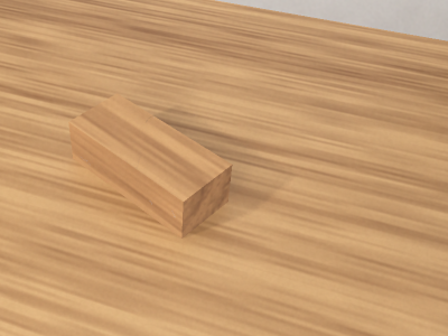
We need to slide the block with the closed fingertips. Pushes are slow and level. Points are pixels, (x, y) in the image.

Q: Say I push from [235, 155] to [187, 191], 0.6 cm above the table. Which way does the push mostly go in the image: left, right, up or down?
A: left

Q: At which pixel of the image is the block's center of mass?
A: [147, 161]

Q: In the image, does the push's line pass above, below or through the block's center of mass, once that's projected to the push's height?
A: Below it

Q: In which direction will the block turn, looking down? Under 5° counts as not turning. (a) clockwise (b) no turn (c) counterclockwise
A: a
